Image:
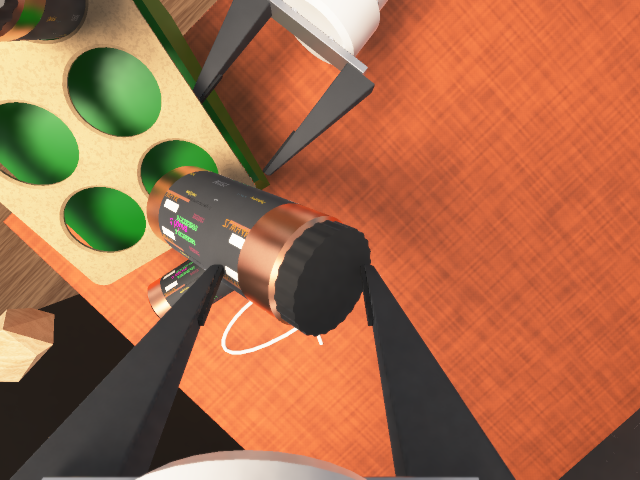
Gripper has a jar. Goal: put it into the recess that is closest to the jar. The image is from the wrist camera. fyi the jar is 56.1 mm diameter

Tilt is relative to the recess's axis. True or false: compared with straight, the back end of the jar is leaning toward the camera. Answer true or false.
true

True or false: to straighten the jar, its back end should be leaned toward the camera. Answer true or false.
false

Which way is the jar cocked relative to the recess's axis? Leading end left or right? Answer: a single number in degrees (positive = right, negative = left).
-30

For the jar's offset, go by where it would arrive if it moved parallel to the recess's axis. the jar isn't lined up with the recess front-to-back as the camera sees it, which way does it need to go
forward, toward the camera

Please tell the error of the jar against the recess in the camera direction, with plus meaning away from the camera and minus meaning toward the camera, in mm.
+2.3 mm

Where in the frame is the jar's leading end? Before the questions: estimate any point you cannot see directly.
[186, 206]

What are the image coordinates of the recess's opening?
[180, 177]

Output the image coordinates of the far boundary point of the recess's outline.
[174, 210]

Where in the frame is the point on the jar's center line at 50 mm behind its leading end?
[228, 228]

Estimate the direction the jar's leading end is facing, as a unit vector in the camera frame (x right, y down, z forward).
[-0.72, -0.31, 0.61]

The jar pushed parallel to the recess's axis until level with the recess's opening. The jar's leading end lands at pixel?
[190, 182]

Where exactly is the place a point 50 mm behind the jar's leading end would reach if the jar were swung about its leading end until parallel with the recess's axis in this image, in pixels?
[181, 241]
